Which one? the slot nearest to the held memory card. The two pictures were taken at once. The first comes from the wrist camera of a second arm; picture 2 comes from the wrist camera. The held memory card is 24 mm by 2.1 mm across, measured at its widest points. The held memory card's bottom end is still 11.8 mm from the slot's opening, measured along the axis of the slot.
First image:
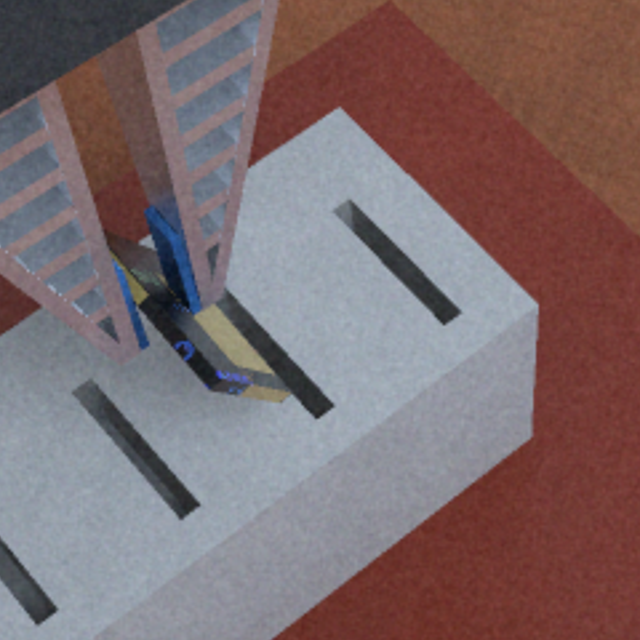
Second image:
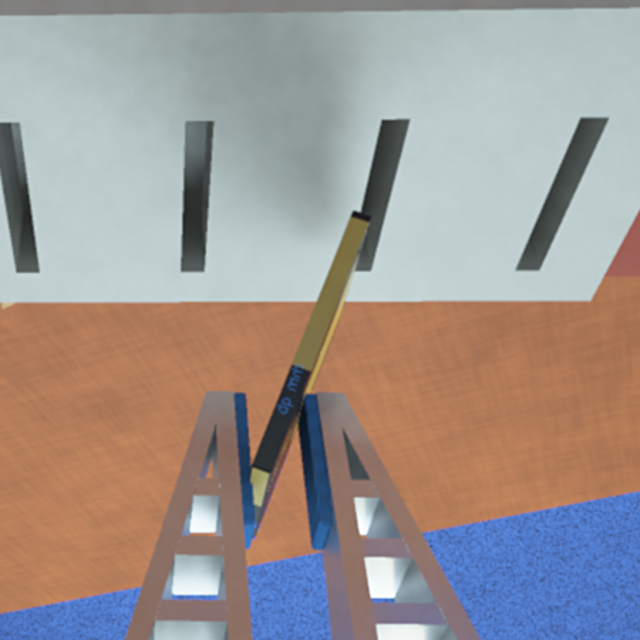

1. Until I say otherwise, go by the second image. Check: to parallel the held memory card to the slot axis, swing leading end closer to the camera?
No
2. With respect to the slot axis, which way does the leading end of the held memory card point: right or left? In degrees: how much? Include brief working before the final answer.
Leading end at (345, 269)
30 mm back along its center line: (259, 490)
If it were straight, that would be at (379, 483)
The difference has a component of 123.3 px left
At about 9.61 px/mm, that's 123.3 / 9.61 = 12.8 mm
Its tail end leans asin(12.8 / 30) = 25° that way, so its leading end points right
=> Right, 25°
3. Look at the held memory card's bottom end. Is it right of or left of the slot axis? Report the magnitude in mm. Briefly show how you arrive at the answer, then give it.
Leading end at (345, 269), slot at (375, 201)
Gap along the axis ≈ 11.8 mm
Pushed straight in, it lands at (334, 202)
Its miss has a component of 40.6 px left
Scale that way ≈ 8.18 px/mm
Offset = 40.6 / 8.18 = 5.0 mm
=> Left, 5.0 mm
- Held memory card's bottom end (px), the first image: (228, 330)
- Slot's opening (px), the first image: (269, 351)
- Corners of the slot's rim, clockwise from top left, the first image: (205, 298), (224, 285), (335, 406), (316, 420)
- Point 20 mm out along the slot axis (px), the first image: (253, 276)
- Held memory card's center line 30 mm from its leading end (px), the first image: (155, 308)
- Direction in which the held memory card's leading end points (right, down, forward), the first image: [0.13, 0.03, 0.99]
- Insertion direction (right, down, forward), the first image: [-0.02, 0.45, 0.89]
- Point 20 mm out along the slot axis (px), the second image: (399, 320)
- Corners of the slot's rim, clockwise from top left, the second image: (381, 119), (410, 118), (371, 271), (346, 271)
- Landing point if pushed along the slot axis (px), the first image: (239, 373)
